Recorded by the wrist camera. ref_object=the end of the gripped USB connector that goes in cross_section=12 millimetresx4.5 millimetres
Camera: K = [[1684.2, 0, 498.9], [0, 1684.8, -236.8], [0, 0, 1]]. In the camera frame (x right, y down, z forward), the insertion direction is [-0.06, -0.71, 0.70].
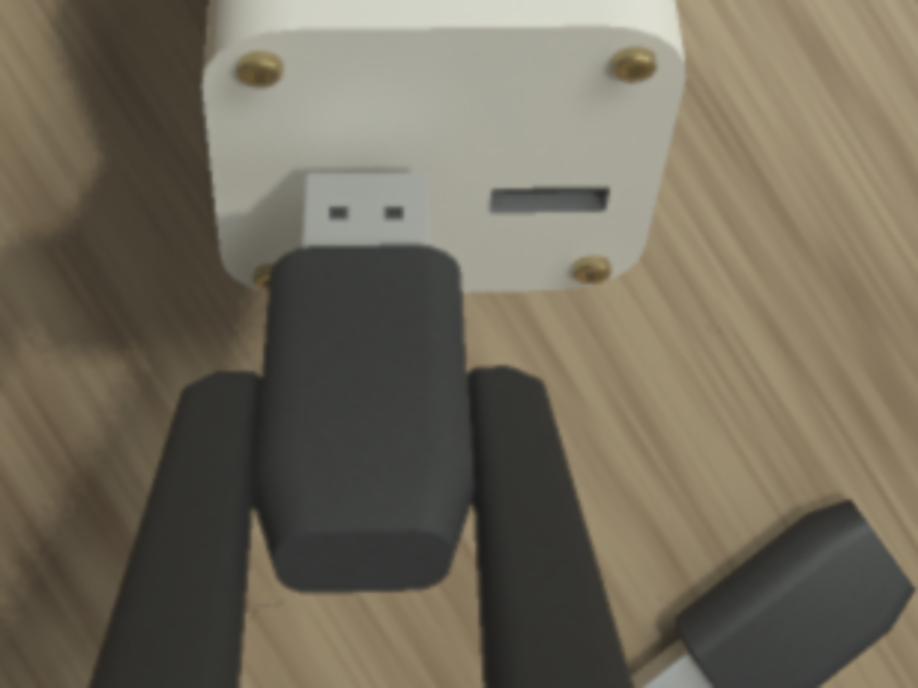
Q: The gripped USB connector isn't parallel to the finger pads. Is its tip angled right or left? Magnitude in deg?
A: 0 degrees
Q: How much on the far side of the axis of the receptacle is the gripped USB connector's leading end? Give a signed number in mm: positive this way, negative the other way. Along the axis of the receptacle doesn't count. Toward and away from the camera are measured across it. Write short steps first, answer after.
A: Tip at [366, 188], receptacle at [549, 200]
Gap along the axis ≈ 3.0 mm
Pushed straight in, it lands at [366, 162]
Its miss has a component of 48.0 px to the near side
Scale that way ≈ 5.15 px/mm
Offset = 48.0 / 5.15 = 9.3 mm
Answer: -9.3
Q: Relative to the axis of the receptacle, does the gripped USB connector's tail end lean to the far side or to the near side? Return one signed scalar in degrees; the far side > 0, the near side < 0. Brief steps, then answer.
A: If it were straight, the gripped USB connector would be seen about 59° from end-on
It's seen about 43° from end-on
Its tail end leans 59 - 43 = 16° to the near side, so its tip points to the far side
Answer: -16
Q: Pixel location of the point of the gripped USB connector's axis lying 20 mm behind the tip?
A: [365, 347]
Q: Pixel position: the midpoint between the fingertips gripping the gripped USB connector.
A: [364, 382]
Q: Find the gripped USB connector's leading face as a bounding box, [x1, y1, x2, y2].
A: [305, 171, 427, 206]
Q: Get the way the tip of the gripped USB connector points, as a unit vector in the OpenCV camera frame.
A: [-0.06, -0.49, 0.87]
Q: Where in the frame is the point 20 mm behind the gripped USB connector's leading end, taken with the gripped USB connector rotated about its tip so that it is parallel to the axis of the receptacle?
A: [367, 382]
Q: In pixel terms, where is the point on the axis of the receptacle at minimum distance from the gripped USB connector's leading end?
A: [551, 225]
